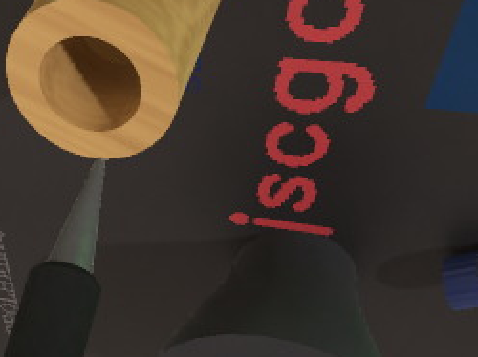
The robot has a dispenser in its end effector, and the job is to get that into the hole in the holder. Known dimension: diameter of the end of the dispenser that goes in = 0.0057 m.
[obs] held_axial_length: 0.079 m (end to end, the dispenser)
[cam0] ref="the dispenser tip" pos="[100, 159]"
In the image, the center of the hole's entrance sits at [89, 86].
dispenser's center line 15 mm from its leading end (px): [68, 271]
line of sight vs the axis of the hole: 39°
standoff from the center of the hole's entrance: 10 mm
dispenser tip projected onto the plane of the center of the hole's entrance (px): [125, 106]
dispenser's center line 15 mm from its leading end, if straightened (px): [60, 248]

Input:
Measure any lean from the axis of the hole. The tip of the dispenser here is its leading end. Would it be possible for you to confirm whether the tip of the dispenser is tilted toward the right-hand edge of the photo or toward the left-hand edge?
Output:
It is tilted toward the left-hand edge.

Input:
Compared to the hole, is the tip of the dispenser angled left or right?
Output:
Left.

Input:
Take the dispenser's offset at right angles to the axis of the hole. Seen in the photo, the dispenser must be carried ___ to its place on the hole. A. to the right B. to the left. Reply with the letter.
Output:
B

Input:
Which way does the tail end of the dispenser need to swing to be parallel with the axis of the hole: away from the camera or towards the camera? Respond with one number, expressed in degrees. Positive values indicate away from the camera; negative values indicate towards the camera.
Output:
-15

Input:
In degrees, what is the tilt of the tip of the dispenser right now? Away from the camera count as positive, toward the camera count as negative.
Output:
-15°
